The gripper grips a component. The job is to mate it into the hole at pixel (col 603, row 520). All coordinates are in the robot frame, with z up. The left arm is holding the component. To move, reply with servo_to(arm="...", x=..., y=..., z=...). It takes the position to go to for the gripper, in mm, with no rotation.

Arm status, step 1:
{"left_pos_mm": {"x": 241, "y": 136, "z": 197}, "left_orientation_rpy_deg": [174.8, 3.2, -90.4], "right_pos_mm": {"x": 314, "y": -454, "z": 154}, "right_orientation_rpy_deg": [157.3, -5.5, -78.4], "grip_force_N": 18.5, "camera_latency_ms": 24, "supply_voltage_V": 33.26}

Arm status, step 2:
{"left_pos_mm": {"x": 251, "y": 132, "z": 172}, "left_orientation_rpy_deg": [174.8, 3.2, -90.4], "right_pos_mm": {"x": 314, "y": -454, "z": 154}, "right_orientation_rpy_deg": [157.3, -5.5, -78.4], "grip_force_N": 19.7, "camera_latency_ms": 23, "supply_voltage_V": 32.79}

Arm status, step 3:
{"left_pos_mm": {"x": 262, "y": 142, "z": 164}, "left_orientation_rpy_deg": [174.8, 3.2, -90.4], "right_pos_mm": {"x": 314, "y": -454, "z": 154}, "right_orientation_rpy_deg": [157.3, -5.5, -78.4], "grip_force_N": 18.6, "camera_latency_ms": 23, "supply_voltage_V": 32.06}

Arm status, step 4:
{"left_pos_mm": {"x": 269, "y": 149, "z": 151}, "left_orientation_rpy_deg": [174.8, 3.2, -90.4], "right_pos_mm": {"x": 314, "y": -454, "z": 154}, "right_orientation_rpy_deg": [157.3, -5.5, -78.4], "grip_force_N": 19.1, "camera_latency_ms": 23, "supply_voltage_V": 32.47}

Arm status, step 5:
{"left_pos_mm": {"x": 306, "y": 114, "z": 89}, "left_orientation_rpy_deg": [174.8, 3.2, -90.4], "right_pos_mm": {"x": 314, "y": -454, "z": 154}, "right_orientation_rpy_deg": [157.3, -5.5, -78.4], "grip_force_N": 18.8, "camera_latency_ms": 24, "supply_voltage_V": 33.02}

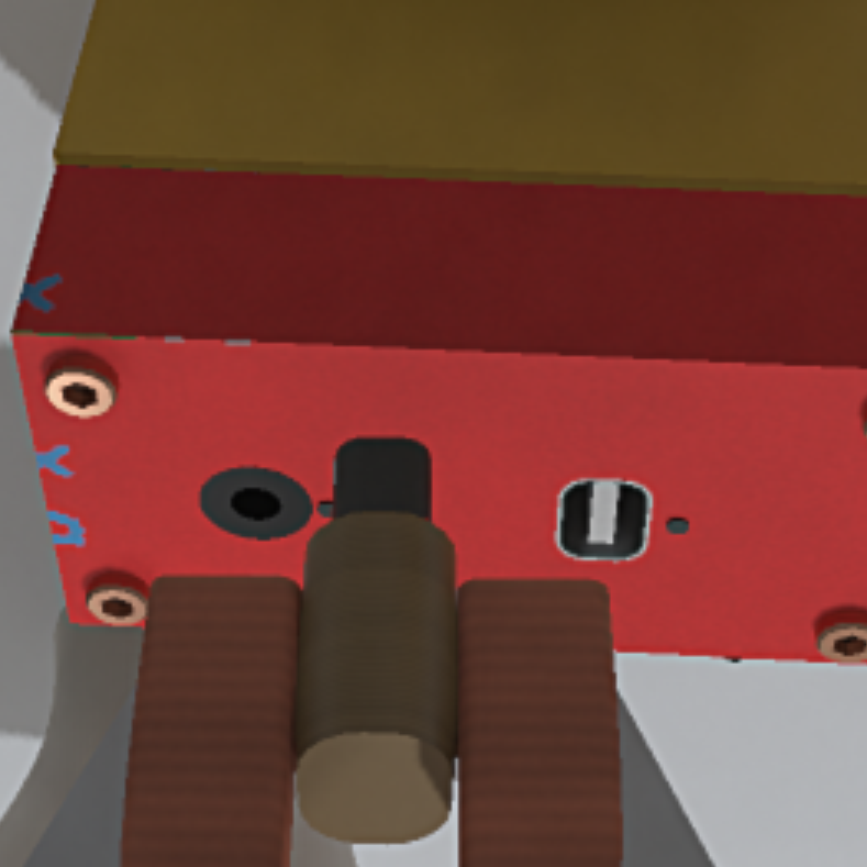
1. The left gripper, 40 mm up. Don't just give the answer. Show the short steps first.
Now at {"x": 306, "y": 114, "z": 89}
Move by {"x": 0, "y": 0, "z": 40}
x: 306 + 0 = 306
y: 114 + 0 = 114
z: 89 + 40 = 129
Final answer: servo_to(arm="left", x=306, y=114, z=129)

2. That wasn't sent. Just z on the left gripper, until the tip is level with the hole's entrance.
servo_to(arm="left", x=306, y=114, z=73)
